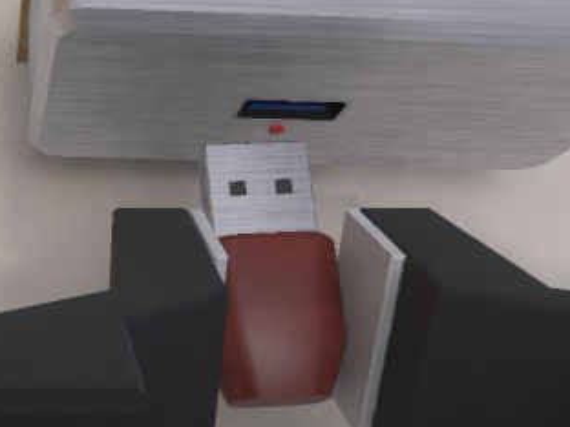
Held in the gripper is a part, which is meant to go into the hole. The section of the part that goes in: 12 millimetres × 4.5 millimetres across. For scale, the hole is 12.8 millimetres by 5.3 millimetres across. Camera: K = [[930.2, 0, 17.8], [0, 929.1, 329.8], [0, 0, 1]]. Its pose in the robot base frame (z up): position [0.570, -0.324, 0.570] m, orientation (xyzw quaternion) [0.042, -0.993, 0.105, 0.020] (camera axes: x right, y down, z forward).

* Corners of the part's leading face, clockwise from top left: (203, 143), (307, 139), (295, 155), (196, 159)
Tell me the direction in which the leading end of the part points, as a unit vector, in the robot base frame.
[0.12, -0.99, -0.03]
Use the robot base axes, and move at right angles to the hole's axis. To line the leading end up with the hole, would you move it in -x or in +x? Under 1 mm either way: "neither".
-x
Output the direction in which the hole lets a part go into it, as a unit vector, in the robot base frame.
[0.07, -1.00, 0.00]
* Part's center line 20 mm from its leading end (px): (269, 313)
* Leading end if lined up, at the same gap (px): (293, 167)
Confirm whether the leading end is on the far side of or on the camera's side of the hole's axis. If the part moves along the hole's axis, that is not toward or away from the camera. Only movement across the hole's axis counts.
Camera's side
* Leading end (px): (250, 149)
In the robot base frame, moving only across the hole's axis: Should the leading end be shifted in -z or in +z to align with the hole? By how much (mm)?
5 mm -z
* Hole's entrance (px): (290, 110)
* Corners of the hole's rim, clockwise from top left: (246, 99), (348, 102), (332, 120), (234, 117)
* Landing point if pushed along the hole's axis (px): (248, 90)
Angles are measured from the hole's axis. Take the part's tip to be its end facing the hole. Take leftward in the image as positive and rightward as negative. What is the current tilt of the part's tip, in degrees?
3°
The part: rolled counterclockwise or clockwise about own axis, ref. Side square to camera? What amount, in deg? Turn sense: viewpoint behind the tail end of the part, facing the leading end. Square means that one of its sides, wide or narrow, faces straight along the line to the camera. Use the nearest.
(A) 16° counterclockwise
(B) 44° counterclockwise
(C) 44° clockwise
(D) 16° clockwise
D
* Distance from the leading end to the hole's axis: 8 mm
